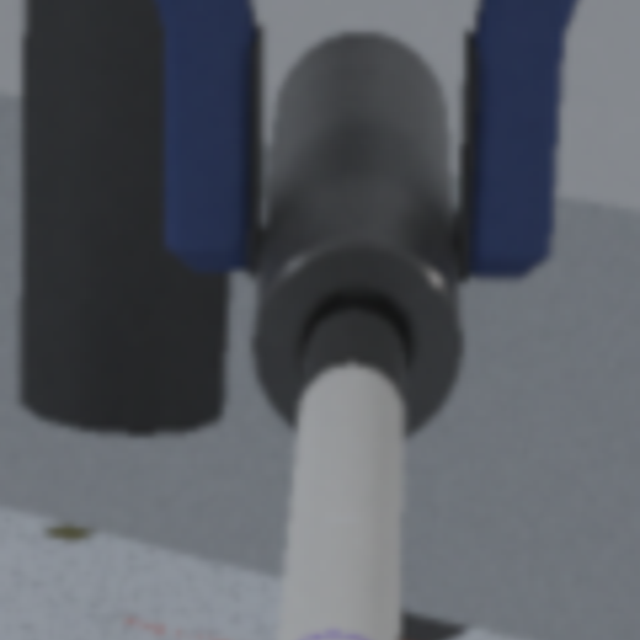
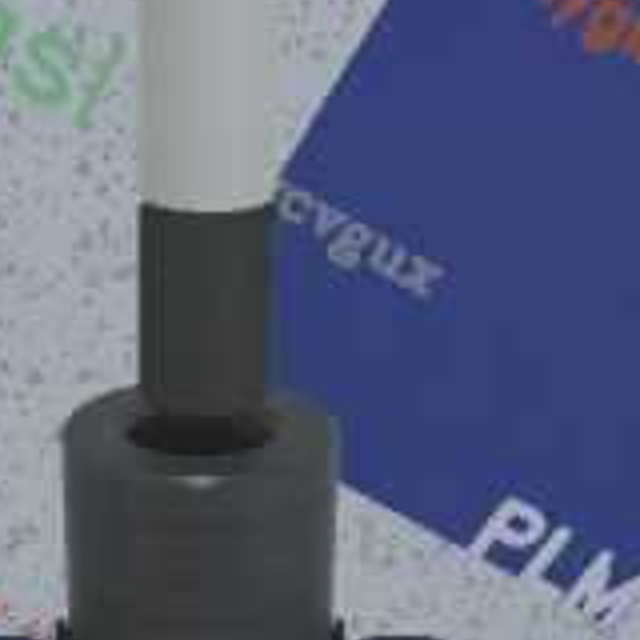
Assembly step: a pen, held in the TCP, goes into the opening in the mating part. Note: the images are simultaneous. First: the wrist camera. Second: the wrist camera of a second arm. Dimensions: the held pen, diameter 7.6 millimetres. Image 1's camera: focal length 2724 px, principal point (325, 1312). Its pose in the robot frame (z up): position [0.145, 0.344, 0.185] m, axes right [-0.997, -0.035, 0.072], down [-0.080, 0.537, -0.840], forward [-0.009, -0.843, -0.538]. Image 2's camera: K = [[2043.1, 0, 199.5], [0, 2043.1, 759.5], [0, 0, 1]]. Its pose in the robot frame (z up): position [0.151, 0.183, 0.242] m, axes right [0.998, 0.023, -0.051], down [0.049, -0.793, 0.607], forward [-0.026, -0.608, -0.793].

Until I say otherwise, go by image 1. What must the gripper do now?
It's lined up and straight, so push it straight in.
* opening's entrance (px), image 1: (357, 349)
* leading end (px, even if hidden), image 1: (355, 355)
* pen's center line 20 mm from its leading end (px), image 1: (349, 457)
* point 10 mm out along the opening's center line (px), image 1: (356, 398)
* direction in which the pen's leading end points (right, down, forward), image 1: [0.03, -0.64, 0.77]
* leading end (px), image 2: (202, 407)
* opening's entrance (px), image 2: (199, 424)
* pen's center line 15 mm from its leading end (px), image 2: (206, 148)
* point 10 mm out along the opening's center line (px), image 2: (199, 257)
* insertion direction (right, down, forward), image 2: [0.00, 0.86, 0.51]
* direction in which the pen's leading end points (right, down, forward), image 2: [-0.02, 0.86, 0.51]
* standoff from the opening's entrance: 1 mm
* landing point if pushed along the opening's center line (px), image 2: (202, 424)
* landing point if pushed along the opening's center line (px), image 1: (355, 350)
